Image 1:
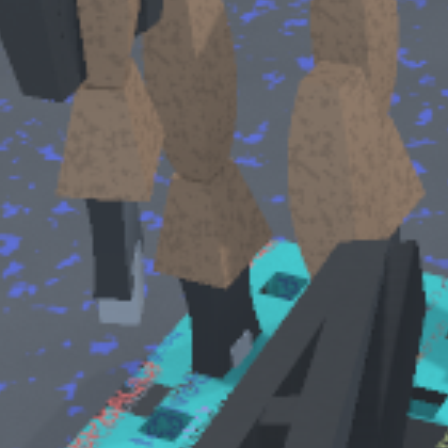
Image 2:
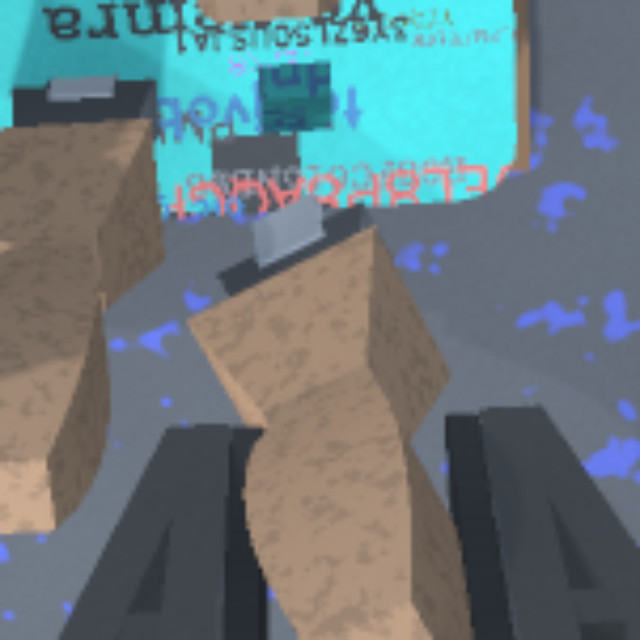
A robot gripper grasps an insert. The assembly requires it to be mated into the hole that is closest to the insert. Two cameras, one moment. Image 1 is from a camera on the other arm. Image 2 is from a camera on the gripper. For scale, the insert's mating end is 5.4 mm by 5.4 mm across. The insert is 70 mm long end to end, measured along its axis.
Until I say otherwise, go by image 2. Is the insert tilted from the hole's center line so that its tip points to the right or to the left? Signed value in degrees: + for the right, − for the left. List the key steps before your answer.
Tip at (298,235)
50 mm back along its center line: (349,494)
If it were straight, that would be at (304,595)
The difference has a component of 46.3 px to the right
At about 17.13 px/mm, that's 46.3 / 17.13 = 2.7 mm
Its tail end leans asin(2.7 / 50) = 3° that way, so its tip points to the left
So: -3

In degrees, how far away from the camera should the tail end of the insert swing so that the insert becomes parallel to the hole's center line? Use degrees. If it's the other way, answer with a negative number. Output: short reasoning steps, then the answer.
Tip at (298,235)
50 mm back along its center line: (349,494)
If it were straight, that would be at (304,595)
The difference has a component of 95.3 px nearer to the camera
At about 14.41 px/mm, that's 95.3 / 14.41 = 6.6 mm
Its tail end leans asin(6.6 / 50) = 8° that way, so its tip points further from the camera
So: 8

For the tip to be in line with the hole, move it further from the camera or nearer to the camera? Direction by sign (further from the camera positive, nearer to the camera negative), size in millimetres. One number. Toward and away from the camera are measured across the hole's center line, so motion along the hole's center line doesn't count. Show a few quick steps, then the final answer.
Image 2: tip at (298,235), hole at (295,97)
Image 1: tip at (122,311), hole at (166,424)
Let g be the gap along the axis, d the offset away from image 2's camera, and s the offset to the right in image 2
s ≈ 0.0 mm
In image 2 it looks 10.8 mm out along the axis: 0.37 g + 0.93 d = 10.8
In image 1 it looks 16.2 mm out along the axis: 0.78 g + 0.4 d - 0.48 s = 16.2
Solving: g = 18.6 mm, d = 4.2 mm
So: -4.2

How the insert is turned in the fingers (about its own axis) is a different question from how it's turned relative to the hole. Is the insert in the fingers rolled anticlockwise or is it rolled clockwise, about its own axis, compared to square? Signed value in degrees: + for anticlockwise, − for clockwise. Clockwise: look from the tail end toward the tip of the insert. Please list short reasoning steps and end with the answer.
Across its tip, its midline runs from (267,250) to (328,219)
Square in the fingers, that would run from (263,238) to (332,232)
So it's rolled about 23° anticlockwise
So: 23

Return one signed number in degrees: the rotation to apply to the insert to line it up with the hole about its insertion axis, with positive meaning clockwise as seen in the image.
23

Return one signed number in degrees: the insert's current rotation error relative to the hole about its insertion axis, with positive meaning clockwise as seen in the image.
-23

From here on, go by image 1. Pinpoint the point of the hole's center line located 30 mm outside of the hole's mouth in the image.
(136,250)

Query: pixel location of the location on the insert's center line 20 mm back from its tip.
(113,198)

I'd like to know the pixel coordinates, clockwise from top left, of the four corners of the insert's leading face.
(106,296), (144,299), (139,325), (100,323)

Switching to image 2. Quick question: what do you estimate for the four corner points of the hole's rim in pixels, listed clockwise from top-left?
(257,66), (329,61), (333,129), (262,133)

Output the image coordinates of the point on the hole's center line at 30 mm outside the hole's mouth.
(298,248)

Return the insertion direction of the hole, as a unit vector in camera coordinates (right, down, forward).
[0.01, -0.46, 0.89]

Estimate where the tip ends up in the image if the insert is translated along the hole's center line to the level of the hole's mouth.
(296,143)

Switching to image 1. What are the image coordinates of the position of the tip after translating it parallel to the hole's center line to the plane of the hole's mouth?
(141,416)

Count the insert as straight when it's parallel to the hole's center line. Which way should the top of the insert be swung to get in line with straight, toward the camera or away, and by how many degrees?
Away from the camera, 7°

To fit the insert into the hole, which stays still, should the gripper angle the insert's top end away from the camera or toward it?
Angle the top end 7 degrees away from the camera.
